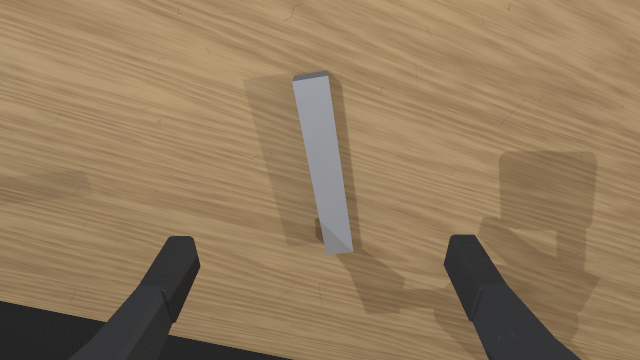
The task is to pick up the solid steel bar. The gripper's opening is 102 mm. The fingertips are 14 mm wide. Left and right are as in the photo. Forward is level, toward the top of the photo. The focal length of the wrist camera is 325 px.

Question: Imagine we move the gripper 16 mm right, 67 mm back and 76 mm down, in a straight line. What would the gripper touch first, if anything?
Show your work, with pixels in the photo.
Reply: Path of the gripper's tip: [321, 251] to [343, 250]
Height above the table: 101 mm to 25 mm
Nothing is in the way.
Answer: Nothing

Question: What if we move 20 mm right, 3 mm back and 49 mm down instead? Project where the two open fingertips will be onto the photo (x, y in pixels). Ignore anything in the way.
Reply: [263, 194] and [450, 193]

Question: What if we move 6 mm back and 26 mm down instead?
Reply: [217, 224] and [426, 223]

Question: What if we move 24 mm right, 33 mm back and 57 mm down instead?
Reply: [277, 229] and [444, 228]

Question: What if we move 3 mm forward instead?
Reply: [196, 246] and [447, 244]
